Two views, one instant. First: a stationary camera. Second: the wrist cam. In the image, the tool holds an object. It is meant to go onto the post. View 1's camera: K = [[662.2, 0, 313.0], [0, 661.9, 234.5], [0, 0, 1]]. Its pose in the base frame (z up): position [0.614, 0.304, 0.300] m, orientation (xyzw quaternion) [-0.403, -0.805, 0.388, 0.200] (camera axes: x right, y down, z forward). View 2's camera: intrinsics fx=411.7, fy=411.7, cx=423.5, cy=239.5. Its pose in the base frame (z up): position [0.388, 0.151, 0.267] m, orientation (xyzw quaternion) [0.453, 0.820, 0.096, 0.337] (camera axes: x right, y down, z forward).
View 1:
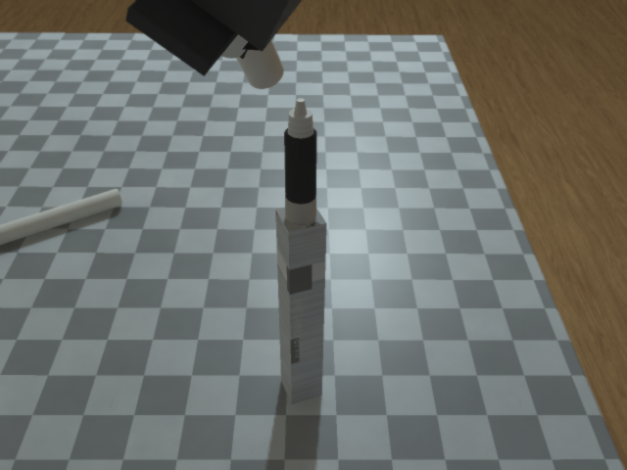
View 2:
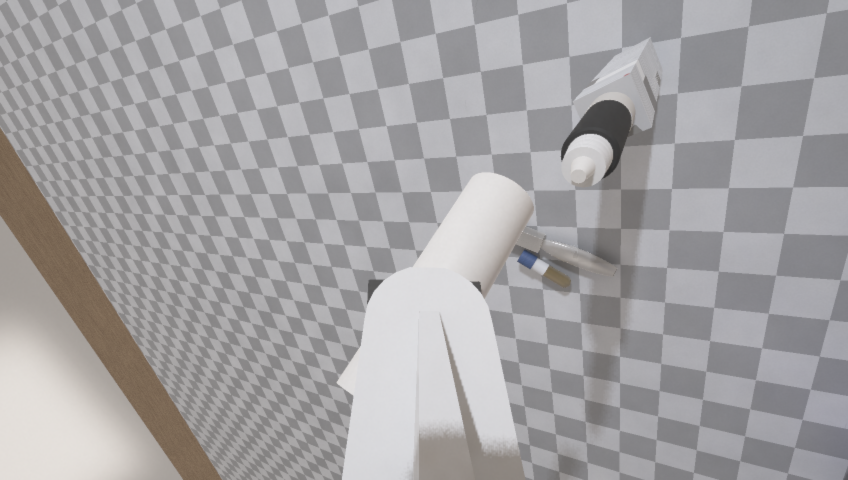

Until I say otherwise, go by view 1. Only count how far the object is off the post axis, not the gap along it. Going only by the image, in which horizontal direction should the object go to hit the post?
Rightward

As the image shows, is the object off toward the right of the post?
No

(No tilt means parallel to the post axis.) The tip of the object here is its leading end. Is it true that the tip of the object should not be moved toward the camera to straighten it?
No

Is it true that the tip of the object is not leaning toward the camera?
Yes

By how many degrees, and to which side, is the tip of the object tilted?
15° to the right

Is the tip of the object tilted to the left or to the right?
The tip is tilted to the right.
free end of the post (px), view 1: (300, 100)
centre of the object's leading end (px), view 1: (265, 73)
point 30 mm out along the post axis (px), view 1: (300, 26)
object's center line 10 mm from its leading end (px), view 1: (257, 57)
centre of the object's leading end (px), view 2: (501, 196)
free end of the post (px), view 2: (578, 176)
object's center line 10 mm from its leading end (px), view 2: (479, 232)
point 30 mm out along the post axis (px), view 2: (544, 240)
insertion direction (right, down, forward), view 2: [0.47, -0.46, 0.75]
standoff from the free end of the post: 11.2 mm
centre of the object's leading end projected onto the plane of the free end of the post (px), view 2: (517, 177)
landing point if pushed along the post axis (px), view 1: (266, 99)
